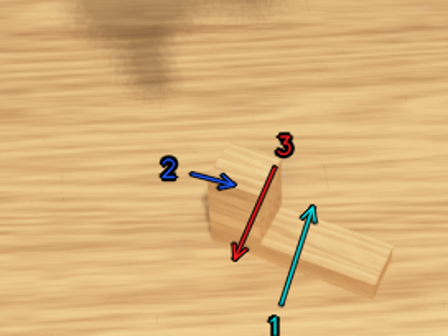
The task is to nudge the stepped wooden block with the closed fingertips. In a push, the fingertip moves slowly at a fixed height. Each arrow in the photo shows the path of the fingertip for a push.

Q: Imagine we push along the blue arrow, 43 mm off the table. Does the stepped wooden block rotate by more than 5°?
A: No
